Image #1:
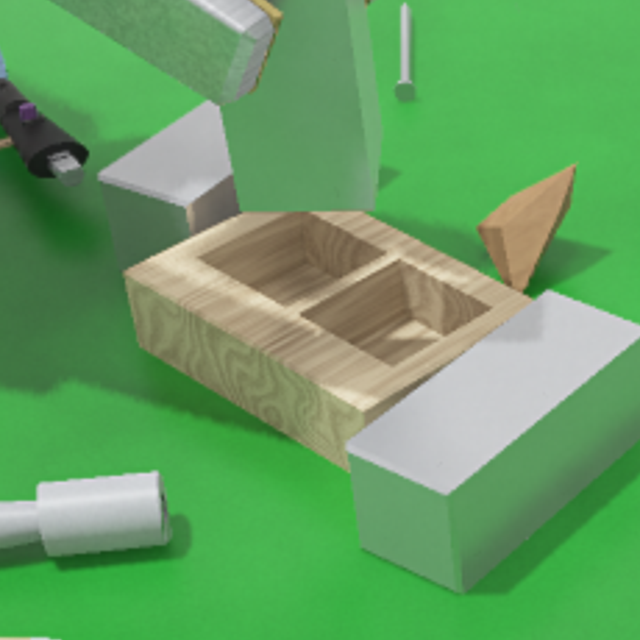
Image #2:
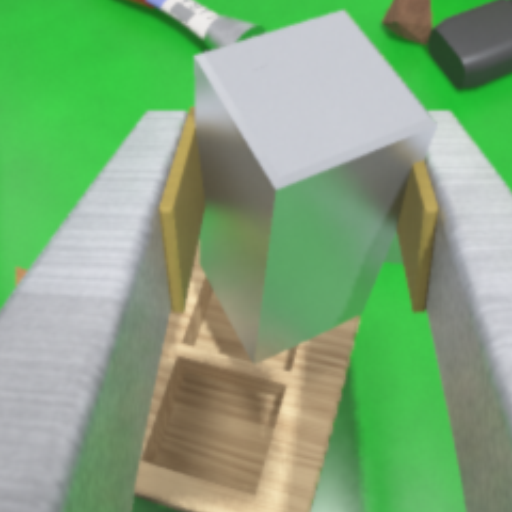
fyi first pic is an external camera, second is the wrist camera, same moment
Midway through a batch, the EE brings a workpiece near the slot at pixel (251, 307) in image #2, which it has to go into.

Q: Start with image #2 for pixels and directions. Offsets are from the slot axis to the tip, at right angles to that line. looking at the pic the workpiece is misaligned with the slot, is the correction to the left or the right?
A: to the left
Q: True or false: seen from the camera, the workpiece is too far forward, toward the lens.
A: True
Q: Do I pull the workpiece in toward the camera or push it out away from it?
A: Push it out away from the camera, 9.8 mm.
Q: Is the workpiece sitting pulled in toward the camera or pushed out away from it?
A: Pulled in toward the camera, 9.8 mm.
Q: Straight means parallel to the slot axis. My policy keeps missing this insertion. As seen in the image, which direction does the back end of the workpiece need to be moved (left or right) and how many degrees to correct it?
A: Left, 6 degrees
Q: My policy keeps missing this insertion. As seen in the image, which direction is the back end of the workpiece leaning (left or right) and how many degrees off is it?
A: Right, 6 degrees
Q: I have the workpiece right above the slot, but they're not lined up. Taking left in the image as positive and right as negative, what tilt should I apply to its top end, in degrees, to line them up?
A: 6°
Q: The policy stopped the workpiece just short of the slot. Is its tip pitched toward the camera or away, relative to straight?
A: Its tip is pitched toward the camera.
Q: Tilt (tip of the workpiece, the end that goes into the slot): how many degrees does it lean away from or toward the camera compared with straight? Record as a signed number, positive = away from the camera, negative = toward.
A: -2°
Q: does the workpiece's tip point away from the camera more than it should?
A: no
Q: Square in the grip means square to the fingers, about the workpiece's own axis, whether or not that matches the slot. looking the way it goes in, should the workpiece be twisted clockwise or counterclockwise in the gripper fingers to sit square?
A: clockwise
